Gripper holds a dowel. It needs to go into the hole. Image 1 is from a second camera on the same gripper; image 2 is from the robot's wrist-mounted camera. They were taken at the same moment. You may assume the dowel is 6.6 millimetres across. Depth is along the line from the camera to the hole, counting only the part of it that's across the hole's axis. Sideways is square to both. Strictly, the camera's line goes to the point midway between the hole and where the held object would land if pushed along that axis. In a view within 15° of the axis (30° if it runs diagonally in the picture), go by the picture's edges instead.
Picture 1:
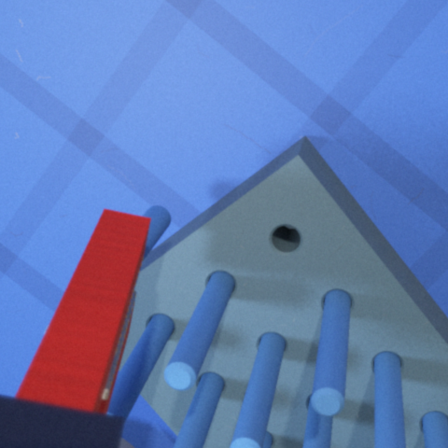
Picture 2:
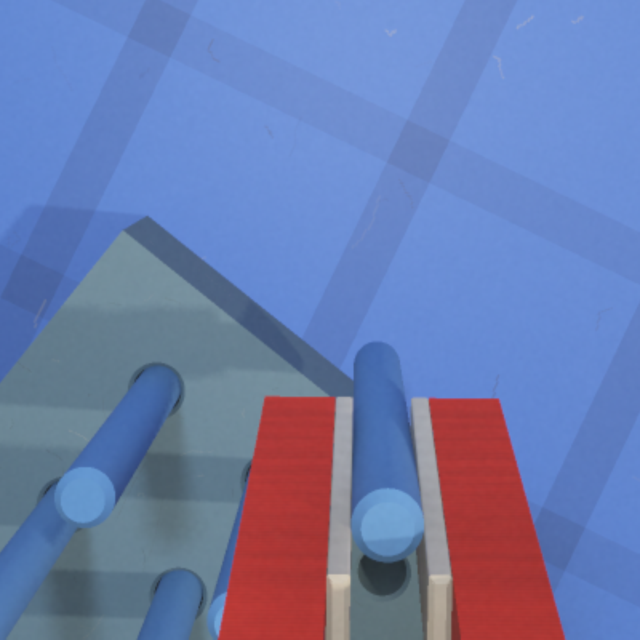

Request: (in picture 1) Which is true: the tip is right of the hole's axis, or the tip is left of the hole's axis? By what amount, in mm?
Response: left, 30 mm
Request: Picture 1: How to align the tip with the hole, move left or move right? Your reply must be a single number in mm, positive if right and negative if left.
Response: 30
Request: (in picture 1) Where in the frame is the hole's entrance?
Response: (285, 240)
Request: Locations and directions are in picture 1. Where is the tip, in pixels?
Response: (159, 217)
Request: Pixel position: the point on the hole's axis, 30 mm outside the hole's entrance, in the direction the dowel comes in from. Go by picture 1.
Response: (270, 289)
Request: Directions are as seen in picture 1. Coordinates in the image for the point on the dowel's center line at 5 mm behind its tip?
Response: (153, 223)
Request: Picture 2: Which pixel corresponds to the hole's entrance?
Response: (382, 572)
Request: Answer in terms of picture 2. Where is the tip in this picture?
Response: (376, 363)
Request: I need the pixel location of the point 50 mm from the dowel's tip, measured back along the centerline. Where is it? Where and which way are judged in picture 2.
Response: (384, 476)
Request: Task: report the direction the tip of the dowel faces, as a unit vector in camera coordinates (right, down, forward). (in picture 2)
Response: [-0.01, 0.02, 1.00]
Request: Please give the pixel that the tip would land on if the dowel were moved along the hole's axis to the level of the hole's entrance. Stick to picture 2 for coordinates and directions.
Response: (376, 356)
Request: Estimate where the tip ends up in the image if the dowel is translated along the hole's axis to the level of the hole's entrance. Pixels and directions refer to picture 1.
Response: (163, 211)
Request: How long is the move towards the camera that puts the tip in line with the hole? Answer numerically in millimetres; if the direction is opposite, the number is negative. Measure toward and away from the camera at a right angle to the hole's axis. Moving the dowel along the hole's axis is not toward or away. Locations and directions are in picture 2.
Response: -32
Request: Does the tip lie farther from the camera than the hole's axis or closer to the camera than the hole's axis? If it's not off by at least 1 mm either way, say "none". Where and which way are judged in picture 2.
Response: closer
